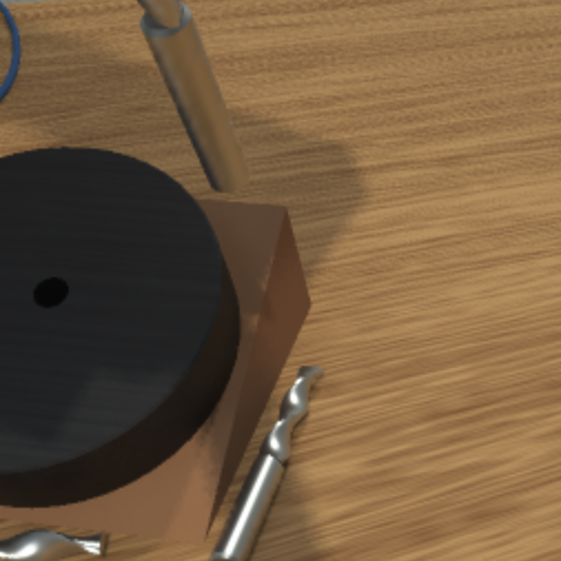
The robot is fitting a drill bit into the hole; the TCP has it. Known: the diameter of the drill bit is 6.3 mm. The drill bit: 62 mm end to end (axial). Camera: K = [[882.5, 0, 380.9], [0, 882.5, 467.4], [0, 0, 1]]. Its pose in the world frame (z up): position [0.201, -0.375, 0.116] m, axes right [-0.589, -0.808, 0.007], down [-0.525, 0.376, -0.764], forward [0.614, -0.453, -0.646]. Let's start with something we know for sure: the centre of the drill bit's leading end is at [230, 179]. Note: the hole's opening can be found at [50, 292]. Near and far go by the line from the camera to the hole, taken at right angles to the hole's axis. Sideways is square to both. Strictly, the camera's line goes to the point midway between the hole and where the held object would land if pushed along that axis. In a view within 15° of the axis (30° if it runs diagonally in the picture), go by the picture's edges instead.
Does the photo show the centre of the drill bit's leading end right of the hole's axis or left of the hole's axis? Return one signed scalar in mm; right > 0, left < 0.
34.7

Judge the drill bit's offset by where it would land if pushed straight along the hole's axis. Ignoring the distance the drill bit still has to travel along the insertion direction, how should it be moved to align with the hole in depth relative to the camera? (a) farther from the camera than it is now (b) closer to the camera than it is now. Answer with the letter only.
a

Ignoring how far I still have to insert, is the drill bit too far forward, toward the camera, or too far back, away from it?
It's too far forward.

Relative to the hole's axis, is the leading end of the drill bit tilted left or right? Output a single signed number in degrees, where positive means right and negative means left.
3

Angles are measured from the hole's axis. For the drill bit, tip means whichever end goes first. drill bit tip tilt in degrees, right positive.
3

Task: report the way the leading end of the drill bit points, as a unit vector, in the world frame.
[0.27, -0.37, -0.89]

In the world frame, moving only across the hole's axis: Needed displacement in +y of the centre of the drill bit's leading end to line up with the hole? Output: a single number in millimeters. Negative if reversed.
30.2
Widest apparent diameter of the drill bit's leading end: 34 px
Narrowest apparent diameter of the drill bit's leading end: 25 px
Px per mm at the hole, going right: 5.4
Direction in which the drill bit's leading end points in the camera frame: [0.13, 0.40, 0.91]
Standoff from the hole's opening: 35.1 mm
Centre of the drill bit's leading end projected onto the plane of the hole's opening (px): [273, 314]
